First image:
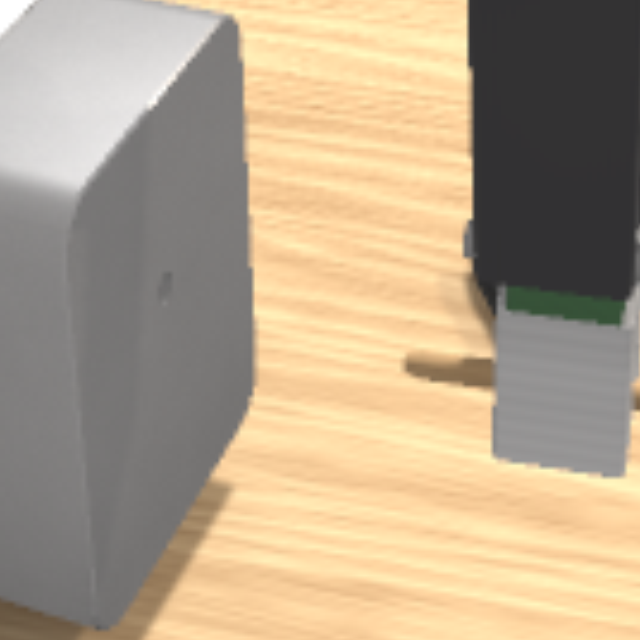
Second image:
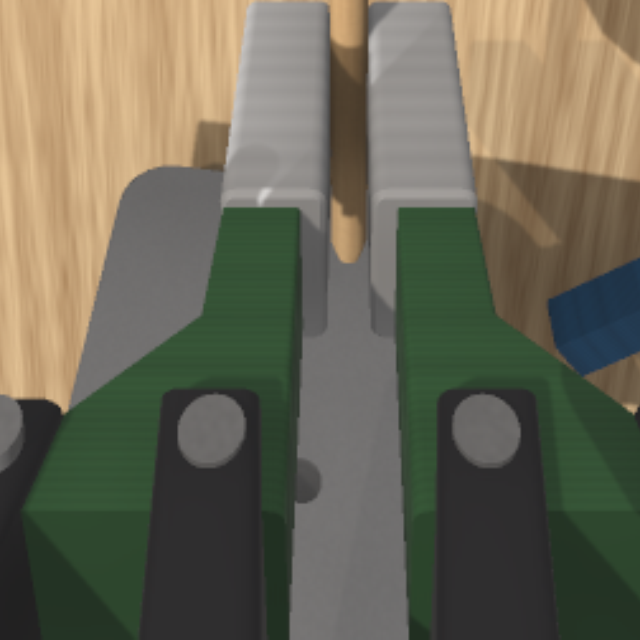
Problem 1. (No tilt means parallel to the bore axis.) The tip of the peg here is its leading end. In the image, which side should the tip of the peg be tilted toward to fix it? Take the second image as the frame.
Left

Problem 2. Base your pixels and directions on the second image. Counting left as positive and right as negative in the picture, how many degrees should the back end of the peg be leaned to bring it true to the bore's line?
-10°

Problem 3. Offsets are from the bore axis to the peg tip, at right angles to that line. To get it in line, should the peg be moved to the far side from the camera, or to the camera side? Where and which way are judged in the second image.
To the camera side, 2.2 mm.

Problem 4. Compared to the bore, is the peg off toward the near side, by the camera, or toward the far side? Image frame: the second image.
Toward the far side, 2.2 mm.
